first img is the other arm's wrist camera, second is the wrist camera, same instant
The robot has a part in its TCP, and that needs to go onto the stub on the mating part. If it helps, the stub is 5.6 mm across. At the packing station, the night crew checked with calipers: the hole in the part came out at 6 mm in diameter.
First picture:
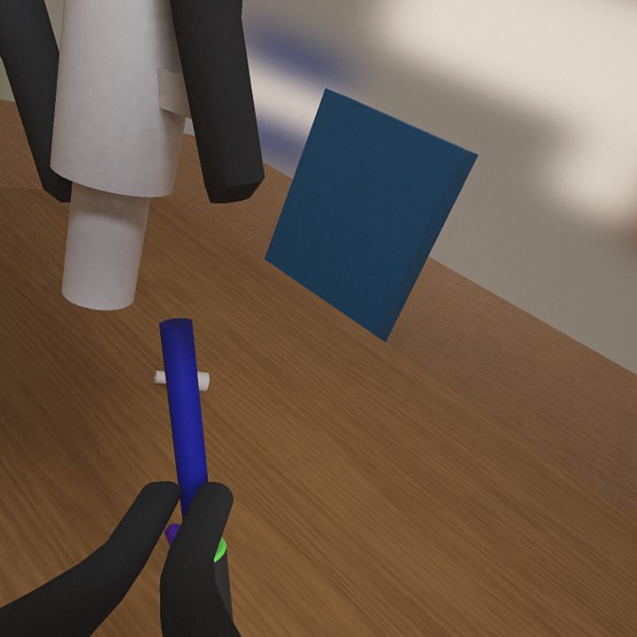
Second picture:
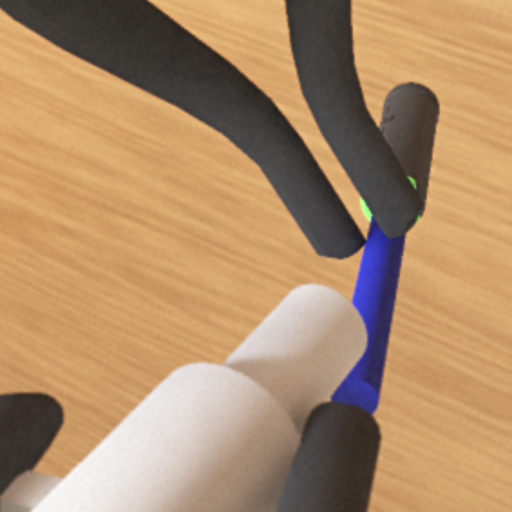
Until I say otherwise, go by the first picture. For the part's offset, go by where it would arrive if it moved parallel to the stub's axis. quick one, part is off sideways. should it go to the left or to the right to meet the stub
to the right
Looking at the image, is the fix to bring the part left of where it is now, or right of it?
The fix is to bring it right.
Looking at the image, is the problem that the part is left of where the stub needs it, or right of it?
It's left of it.
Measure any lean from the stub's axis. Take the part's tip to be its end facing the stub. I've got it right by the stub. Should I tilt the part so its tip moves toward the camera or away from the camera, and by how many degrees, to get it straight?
Tip toward the camera, 14°
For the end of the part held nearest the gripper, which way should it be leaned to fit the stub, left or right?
left
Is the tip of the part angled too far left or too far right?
Too far left
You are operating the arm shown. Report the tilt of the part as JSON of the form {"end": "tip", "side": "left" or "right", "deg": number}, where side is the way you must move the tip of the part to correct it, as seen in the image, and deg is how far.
{"end": "tip", "side": "right", "deg": 14}
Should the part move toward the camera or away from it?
away
